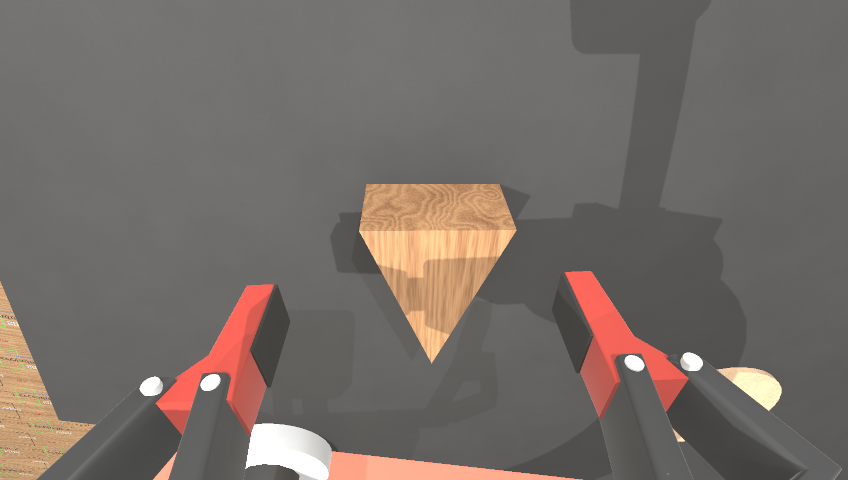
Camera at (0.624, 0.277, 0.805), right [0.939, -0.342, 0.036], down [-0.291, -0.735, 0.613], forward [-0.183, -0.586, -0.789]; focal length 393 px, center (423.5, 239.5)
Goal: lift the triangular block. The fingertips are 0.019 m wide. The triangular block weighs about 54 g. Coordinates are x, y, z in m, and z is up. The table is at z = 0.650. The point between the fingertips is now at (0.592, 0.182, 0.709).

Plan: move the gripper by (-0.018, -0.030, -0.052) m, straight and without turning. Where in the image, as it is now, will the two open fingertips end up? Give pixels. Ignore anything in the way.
(311, 274) and (498, 266)

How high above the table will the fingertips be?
0.007 m

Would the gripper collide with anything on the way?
No

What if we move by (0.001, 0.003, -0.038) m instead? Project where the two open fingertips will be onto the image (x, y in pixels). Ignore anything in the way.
(304, 231) and (530, 222)

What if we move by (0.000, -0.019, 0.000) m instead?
(311, 335) and (563, 324)

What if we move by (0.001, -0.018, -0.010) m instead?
(318, 313) and (557, 302)

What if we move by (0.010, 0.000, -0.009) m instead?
(313, 278) and (575, 267)
